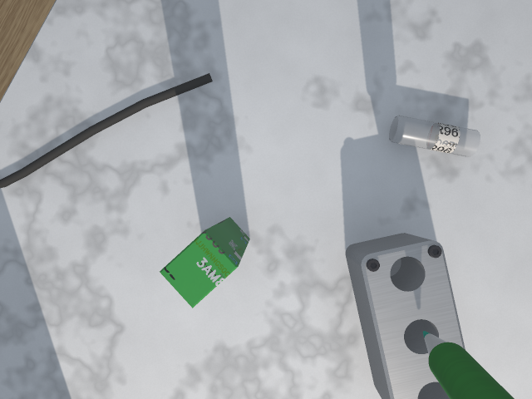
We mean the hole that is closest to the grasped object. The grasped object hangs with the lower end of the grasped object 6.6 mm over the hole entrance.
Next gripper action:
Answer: Swing the grasped object's tail end 7° to the right, pivoting on its leading end. Move the grasped object 1.3 mm to the right and 4.6 mm toward the bottom of the picture. Then guide it straight in.
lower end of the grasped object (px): [424, 332]
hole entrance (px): [421, 336]
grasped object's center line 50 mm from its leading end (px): [464, 380]
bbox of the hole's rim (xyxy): [404, 319, 438, 354]
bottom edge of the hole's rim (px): [421, 354]
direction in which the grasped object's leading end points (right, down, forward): [0.13, 0.01, 0.99]
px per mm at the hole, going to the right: 2.0
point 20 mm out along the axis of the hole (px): [439, 353]
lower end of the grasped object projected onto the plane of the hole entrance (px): [419, 327]
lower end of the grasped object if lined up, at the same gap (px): [427, 341]
